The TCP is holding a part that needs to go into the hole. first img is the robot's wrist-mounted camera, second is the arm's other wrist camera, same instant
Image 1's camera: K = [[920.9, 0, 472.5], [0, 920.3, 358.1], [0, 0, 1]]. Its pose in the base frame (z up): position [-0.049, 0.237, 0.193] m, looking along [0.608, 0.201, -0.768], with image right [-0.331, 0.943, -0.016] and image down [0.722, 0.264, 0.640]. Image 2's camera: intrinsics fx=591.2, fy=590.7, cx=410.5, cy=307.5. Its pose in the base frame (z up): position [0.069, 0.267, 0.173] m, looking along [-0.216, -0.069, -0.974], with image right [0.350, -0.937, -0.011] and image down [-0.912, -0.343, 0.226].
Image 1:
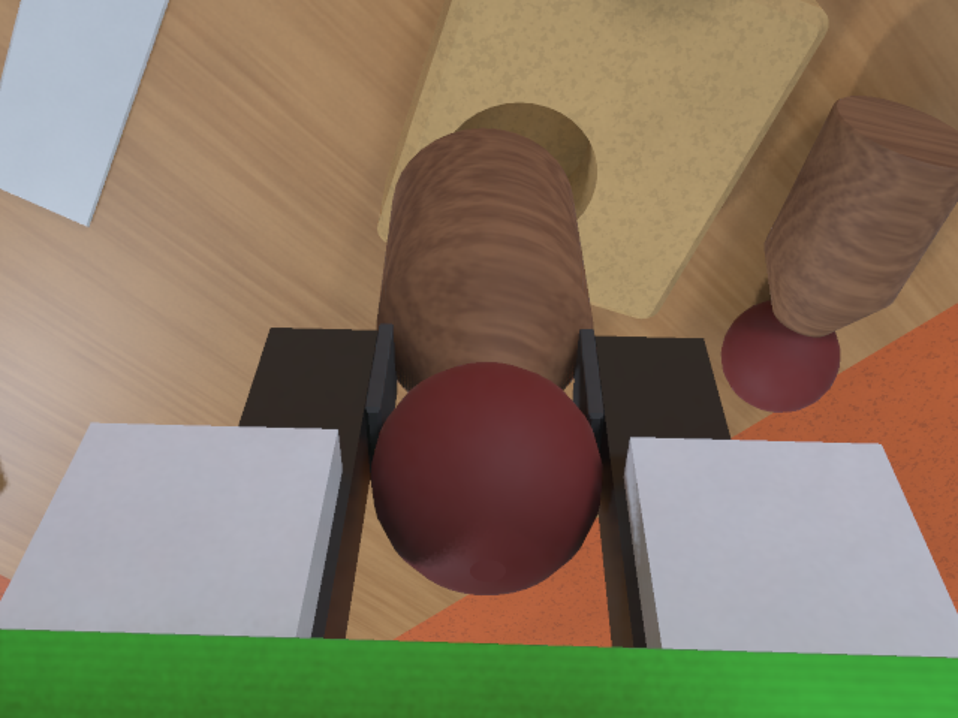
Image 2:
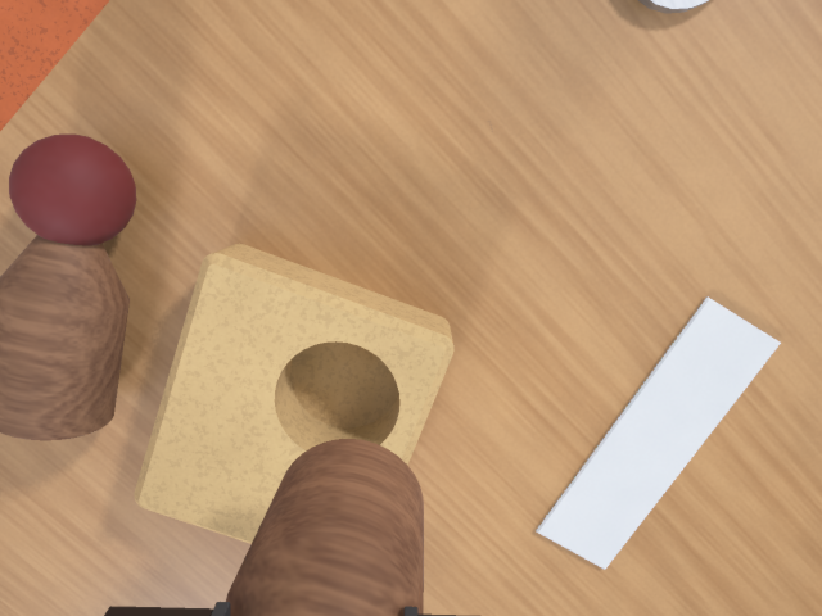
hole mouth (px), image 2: [337, 402]
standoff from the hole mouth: 24.8 mm
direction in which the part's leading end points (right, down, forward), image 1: [0.00, -0.65, 0.76]
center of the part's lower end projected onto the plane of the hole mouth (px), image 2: [363, 440]
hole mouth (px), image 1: [517, 177]
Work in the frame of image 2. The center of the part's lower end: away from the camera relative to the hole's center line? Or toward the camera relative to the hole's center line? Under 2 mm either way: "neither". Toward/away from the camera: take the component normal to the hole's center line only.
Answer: away
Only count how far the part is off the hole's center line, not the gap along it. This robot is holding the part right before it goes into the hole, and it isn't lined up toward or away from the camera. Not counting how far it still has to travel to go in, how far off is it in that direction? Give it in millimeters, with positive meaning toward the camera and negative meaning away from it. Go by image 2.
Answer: -6.9 mm
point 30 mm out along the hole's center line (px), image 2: [312, 474]
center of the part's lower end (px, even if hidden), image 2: [350, 505]
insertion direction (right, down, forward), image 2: [0.01, -0.23, 0.97]
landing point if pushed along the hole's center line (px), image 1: [484, 129]
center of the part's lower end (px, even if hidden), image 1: [482, 209]
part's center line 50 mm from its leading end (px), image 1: [486, 482]
